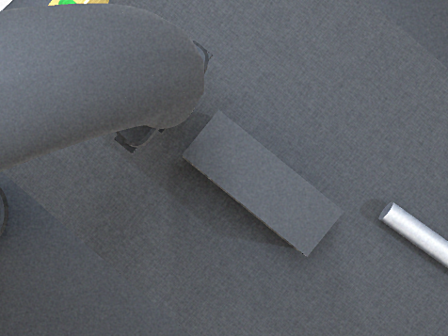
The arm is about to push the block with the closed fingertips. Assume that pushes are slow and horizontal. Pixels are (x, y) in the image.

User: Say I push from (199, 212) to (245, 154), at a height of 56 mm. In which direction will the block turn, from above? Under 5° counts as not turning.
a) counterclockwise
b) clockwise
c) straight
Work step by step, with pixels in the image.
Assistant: In the image, it goes mostly up.
The center of mass is at (258, 183).
The push's line passes left of the center of mass.
Pushing up, left of the center of mass, turns it clockwise.
Answer: b
